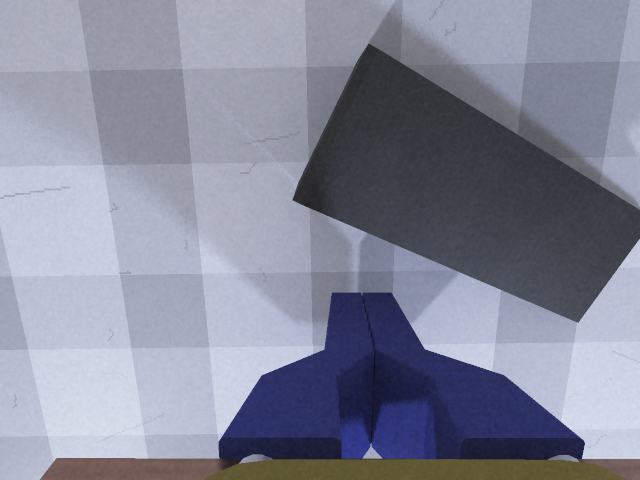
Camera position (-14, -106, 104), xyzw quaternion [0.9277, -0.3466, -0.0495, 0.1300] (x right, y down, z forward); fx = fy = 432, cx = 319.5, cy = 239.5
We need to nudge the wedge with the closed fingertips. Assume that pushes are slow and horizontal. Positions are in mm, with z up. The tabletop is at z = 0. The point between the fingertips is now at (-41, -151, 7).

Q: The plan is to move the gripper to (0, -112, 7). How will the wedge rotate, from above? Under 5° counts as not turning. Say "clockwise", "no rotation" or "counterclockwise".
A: clockwise

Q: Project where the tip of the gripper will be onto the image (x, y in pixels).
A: (392, 94)

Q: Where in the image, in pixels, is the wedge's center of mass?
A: (446, 185)

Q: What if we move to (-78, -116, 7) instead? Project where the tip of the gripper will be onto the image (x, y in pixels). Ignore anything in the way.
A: (152, 324)
